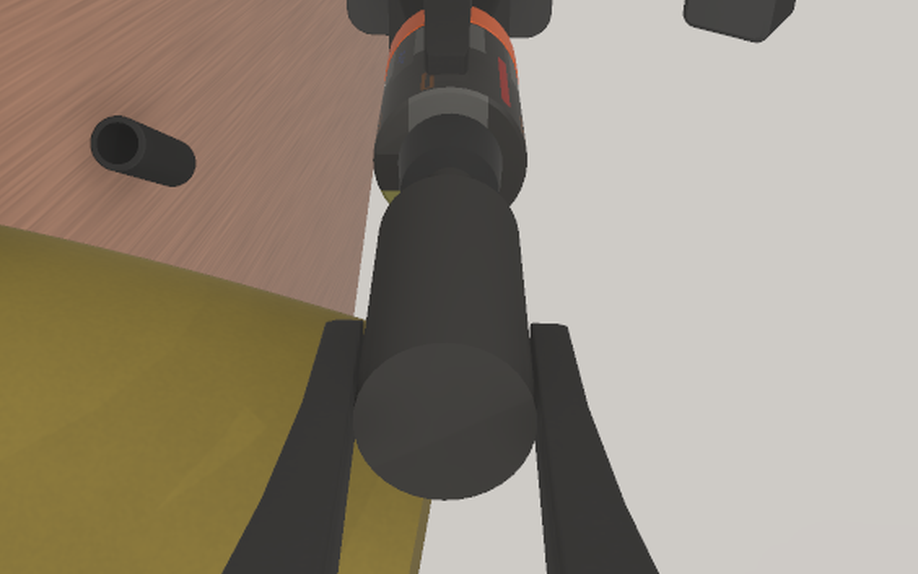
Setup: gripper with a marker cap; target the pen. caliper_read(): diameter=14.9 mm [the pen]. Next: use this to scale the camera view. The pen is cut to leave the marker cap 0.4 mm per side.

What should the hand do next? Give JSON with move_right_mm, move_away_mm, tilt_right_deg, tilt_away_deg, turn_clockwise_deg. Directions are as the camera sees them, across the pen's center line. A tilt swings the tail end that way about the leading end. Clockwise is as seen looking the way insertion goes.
{"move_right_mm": 0.0, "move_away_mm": -0.2, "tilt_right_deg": 0, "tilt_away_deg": 0, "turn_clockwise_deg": 0}

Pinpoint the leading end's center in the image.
(448, 240)

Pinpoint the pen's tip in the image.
(449, 215)

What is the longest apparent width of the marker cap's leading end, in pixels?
141 px

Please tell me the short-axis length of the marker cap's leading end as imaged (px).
128 px

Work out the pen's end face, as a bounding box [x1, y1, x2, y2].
[432, 199, 466, 230]

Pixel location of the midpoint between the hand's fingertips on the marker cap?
(446, 343)

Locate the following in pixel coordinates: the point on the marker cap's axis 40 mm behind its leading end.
(445, 402)

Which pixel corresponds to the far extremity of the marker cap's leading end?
(447, 303)

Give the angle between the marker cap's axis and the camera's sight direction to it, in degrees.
23 deg

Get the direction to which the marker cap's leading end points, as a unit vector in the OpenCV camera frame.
[-0.01, -0.46, 0.89]

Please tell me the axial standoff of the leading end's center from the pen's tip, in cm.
0.77 cm

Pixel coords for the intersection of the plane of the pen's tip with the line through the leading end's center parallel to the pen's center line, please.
(449, 216)

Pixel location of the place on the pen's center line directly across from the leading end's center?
(449, 238)

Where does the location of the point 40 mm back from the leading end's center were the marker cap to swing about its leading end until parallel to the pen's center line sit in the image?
(446, 402)
